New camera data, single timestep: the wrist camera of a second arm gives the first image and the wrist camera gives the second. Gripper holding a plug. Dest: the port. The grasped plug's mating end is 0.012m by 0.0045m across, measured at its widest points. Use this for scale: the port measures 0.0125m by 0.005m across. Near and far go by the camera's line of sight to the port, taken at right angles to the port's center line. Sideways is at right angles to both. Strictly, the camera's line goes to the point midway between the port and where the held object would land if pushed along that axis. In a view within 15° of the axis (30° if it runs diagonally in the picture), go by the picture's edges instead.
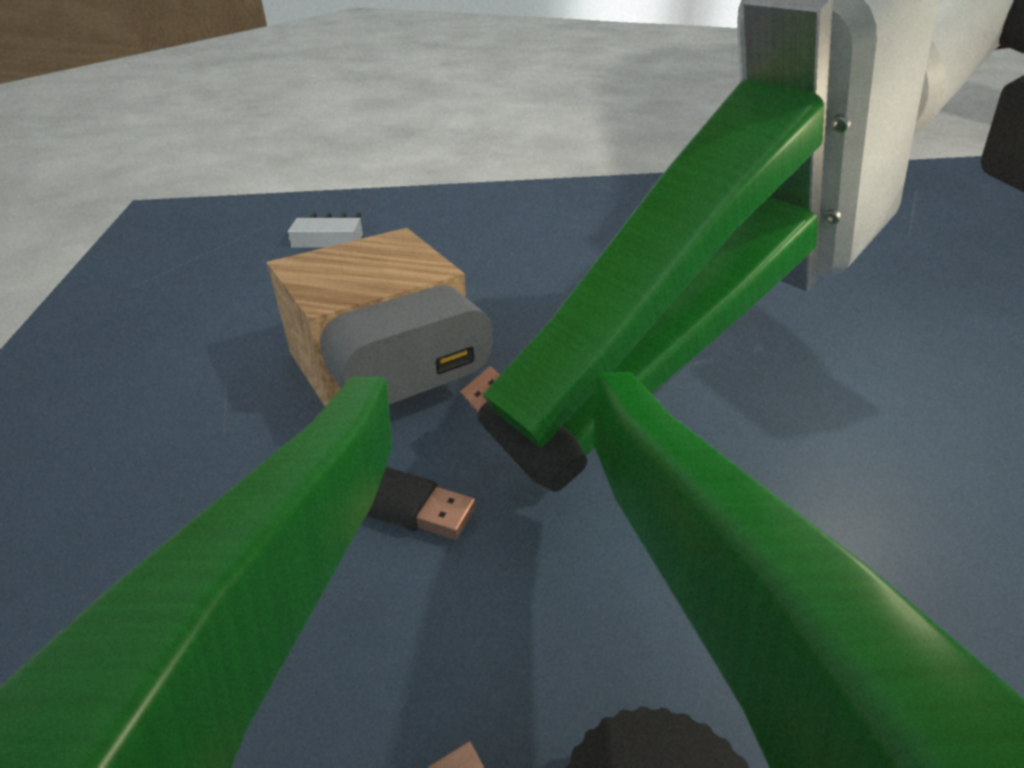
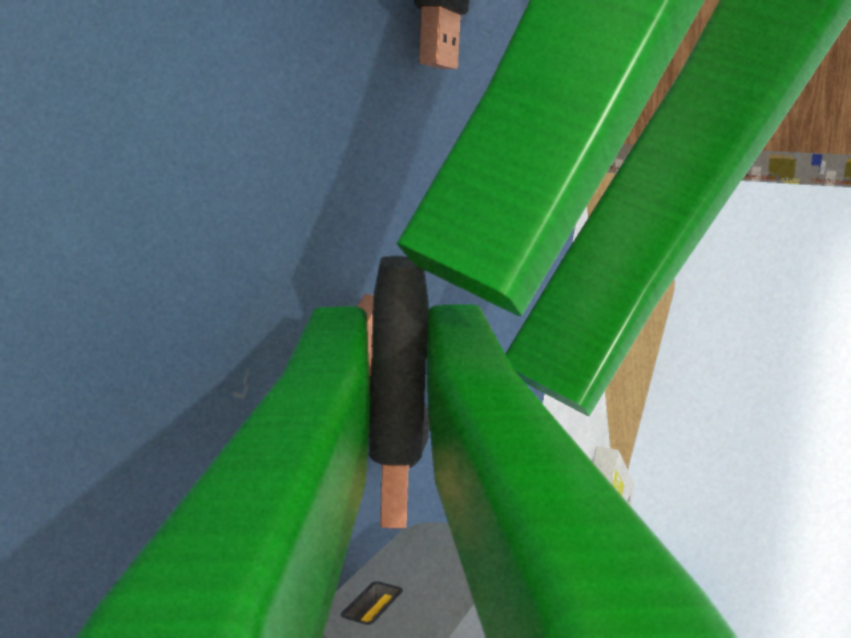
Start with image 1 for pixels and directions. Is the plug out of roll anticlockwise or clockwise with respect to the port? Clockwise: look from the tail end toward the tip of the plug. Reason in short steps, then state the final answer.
Across its tip, its midline runs from (462, 395) to (492, 369)
Matched to the port, that would run from (460, 389) to (494, 376)
So it's rolled about 26° anticlockwise
Final answer: anticlockwise
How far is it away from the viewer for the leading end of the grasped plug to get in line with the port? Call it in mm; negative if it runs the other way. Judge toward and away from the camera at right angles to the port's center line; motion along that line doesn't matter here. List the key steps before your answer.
Image 1: tip at (477, 382), port at (455, 360)
Image 2: tip at (393, 513), port at (372, 602)
Let g be the gap along the axis, d the offset away from image 1's camera, and s the offset to the right in image 1
s ≈ 0.1 mm
In image 1 it looks 9.5 mm out along the axis: 0.68 g + 0.73 d = 9.5
In image 2 it looks 3.2 mm across the axis (right is positive): -0.99 d + 0.11 s = 3.2
Solving: g = 17.4 mm, d = -3.2 mm
Final answer: +3.2
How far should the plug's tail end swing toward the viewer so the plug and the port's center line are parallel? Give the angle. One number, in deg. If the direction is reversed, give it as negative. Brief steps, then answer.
If it were straight, the plug would be seen about 46° from end-on
It's seen about 46° from end-on
Its tail end leans 46 - 46 = 0°
Final answer: 0
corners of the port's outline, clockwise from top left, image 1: (437, 360), (471, 348), (472, 360), (438, 372)
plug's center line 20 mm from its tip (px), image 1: (514, 418)
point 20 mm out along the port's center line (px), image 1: (487, 392)
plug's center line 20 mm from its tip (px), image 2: (396, 406)
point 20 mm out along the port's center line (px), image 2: (375, 499)
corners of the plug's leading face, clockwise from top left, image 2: (380, 499), (405, 499), (406, 529), (380, 528)
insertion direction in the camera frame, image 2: [-0.04, 0.97, 0.22]
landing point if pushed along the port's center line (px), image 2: (390, 601)
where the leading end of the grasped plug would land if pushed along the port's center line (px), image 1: (450, 355)
